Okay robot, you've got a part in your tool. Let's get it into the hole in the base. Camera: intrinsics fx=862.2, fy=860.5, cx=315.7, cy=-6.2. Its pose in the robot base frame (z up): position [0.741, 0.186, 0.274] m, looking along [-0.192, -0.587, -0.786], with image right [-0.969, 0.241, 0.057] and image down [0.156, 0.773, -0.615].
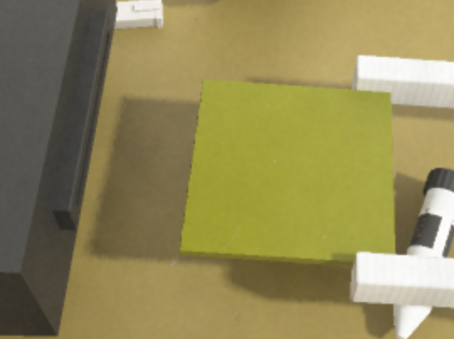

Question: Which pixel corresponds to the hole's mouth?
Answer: [93, 113]

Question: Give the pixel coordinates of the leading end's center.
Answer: [192, 161]

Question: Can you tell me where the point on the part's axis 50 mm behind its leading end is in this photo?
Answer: [359, 172]

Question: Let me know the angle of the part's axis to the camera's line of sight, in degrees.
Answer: 85°

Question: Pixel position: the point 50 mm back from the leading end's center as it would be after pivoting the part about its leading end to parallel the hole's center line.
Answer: [359, 166]

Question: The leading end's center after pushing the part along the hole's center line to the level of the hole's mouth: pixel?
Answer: [94, 158]

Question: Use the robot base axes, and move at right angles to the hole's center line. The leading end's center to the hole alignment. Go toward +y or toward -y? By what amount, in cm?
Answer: -y, 0.9 cm

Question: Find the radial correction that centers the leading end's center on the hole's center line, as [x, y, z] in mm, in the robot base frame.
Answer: [-2.3, -8.9, 10.4]

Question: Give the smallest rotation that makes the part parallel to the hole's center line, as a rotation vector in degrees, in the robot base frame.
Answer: [0, 1, 2]

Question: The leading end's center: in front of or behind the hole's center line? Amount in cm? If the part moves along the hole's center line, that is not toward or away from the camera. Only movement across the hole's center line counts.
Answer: Can't tell exactly from this view: somewhere between 0.4 cm in front and 0.7 cm behind. A closer look or another angle would help.

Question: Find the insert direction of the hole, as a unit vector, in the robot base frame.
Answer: [0.97, -0.25, 0.00]

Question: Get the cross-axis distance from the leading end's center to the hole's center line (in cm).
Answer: 1.4 cm
